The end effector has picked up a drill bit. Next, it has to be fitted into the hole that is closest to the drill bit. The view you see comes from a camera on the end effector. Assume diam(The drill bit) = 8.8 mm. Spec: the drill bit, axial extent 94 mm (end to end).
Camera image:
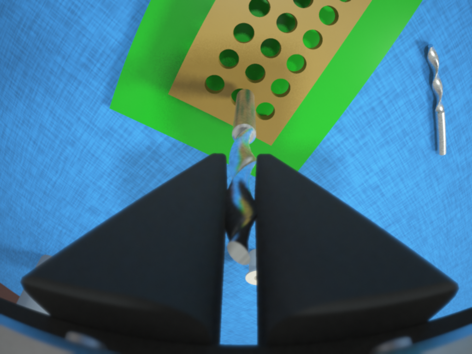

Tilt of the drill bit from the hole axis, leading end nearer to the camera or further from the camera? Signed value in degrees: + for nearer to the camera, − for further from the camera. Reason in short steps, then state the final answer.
If it were straight, the drill bit would be seen about 18° from end-on
It's seen about 20° from end-on
Its tail end leans 20 - 18 = 2° further from the camera, so its leading end points nearer to the camera
=> 2
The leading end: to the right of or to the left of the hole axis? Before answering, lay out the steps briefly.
Leading end at (245, 96), hole at (240, 97)
Gap along the axis ≈ 6.6 mm
Pushed straight in, it lands at (245, 92)
Its miss has a component of 4.9 px to the right
Scale that way ≈ 1.91 px/mm
Offset = 4.9 / 1.91 = 2.6 mm
=> Right
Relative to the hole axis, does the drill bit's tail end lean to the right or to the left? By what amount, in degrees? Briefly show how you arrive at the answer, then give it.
Leading end at (245, 96)
50 mm back along its center line: (243, 146)
If it were straight, that would be at (246, 142)
The difference has a component of 3.2 px to the left
At about 2.99 px/mm, that's 3.2 / 2.99 = 1.1 mm
Its tail end leans asin(1.1 / 50) = 1° that way, so its leading end points to the right
=> 1 deg left
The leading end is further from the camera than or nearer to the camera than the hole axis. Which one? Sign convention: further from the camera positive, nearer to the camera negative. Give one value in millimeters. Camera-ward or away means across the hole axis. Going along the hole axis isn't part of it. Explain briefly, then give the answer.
Leading end at (245, 96), hole at (240, 97)
Gap along the axis ≈ 6.6 mm
Pushed straight in, it lands at (245, 92)
Its miss has a component of 5.0 px nearer to the camera
Scale that way ≈ 1.8 px/mm
Offset = 5.0 / 1.8 = 2.8 mm
=> -2.8
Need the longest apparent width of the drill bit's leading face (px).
14
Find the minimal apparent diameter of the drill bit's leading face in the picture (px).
13
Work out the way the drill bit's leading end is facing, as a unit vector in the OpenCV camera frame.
[0.04, -0.60, 0.80]
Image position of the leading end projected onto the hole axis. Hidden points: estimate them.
(240, 101)
